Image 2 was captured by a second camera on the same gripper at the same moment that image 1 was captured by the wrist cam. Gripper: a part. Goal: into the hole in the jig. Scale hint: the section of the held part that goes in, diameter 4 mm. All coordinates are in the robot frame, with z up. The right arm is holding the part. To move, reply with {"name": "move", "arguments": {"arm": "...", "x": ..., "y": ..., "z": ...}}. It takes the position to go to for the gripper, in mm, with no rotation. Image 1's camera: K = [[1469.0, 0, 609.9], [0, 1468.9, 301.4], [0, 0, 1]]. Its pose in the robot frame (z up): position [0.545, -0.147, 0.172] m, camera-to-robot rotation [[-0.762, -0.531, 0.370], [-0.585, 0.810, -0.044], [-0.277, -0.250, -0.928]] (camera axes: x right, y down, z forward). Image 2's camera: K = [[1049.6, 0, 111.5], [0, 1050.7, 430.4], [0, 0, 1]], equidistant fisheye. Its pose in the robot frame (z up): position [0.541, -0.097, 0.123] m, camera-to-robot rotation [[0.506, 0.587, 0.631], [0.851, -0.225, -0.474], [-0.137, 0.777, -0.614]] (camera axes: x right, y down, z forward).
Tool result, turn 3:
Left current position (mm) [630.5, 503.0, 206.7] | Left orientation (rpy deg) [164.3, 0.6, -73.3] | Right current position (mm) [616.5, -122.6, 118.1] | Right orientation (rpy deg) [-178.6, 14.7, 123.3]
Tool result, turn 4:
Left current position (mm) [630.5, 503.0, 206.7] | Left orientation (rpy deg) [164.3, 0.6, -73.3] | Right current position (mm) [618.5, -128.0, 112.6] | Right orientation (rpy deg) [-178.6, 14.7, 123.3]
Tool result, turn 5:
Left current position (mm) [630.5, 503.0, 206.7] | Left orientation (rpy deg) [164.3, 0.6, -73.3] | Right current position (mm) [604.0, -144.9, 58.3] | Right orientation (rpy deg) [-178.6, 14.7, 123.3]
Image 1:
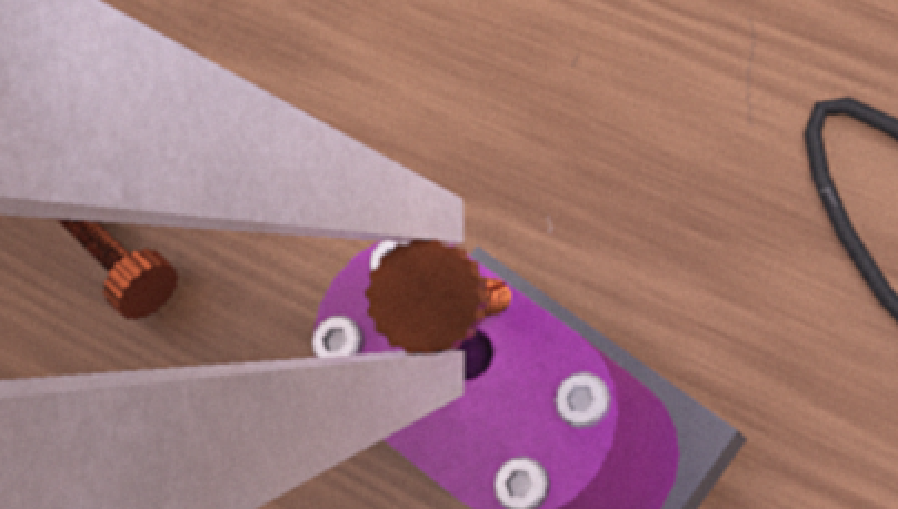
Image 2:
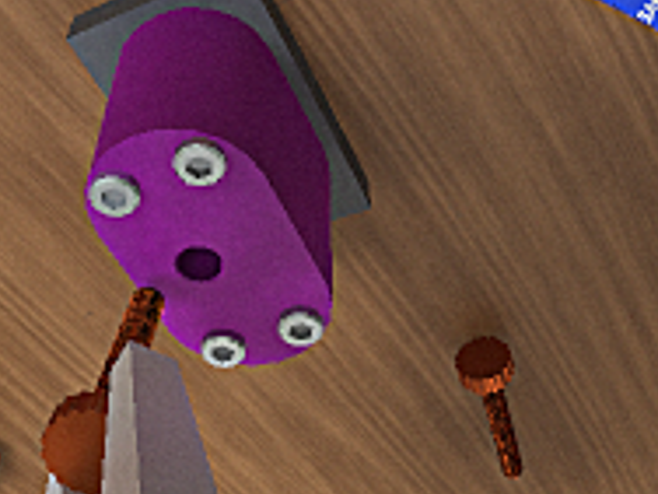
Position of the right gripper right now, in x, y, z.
[604.0, -144.9, 58.3]
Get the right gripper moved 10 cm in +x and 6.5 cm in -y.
{"name": "move", "arguments": {"arm": "right", "x": 704.0, "y": -209.9, "z": 58.3}}
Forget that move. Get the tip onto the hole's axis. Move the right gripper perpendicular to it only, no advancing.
{"name": "move", "arguments": {"arm": "right", "x": 604.0, "y": -138.6, "z": 58.3}}
